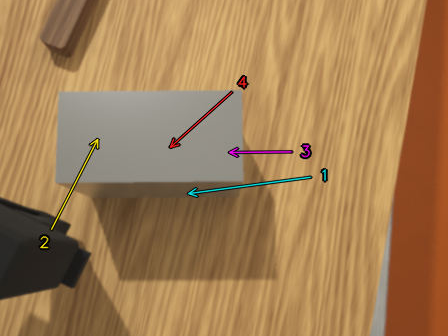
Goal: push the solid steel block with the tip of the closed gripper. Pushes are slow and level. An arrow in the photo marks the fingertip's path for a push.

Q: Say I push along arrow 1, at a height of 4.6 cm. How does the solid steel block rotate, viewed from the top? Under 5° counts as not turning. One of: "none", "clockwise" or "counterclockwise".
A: clockwise
